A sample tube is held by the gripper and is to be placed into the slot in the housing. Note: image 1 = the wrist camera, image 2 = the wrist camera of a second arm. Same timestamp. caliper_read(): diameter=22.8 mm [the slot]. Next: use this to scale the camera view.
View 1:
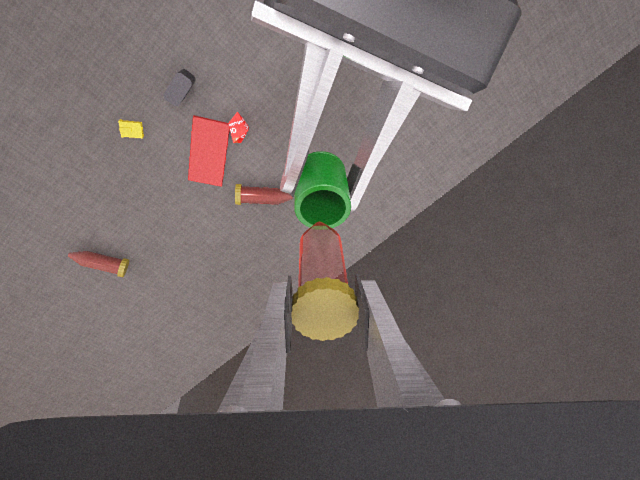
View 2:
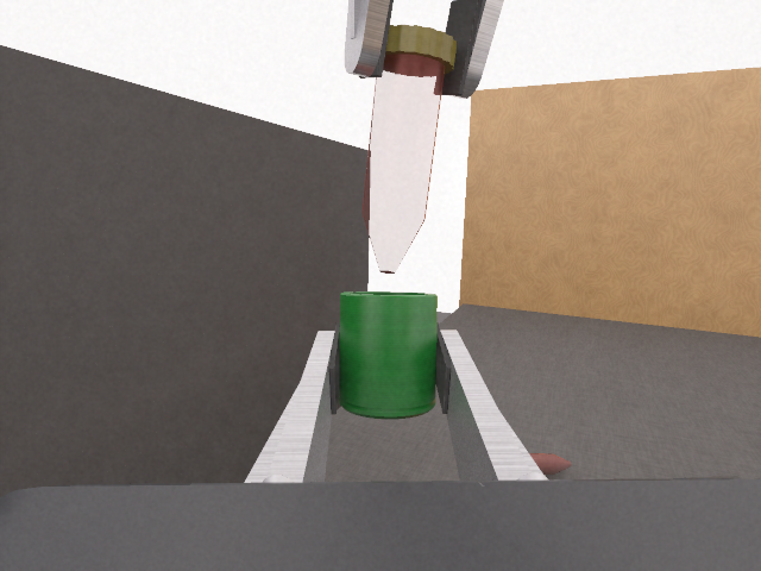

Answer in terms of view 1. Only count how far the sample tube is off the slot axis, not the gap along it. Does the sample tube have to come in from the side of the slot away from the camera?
Yes
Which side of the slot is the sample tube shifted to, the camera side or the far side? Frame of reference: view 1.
The far side, 5.5 mm.
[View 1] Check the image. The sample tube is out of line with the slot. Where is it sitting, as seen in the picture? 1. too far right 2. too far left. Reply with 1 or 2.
2
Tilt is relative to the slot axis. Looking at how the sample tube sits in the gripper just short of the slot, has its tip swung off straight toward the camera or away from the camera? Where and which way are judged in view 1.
Its tip has swung 12° away from the camera.
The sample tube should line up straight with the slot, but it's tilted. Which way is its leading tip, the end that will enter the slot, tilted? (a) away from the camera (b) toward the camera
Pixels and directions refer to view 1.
a
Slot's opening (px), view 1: (323, 208)
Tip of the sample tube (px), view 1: (319, 225)
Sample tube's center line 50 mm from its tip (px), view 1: (323, 289)
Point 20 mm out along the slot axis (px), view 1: (325, 235)
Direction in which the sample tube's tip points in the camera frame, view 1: [-0.03, -0.51, 0.86]
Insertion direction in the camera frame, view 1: [-0.04, -0.68, 0.73]
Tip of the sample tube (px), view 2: (387, 272)
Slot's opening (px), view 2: (388, 293)
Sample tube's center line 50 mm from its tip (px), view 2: (407, 98)
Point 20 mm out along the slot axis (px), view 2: (389, 224)
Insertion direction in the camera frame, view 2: [-0.01, 1.00, 0.02]
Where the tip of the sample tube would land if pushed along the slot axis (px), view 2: (386, 292)
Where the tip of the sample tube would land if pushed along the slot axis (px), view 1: (318, 217)
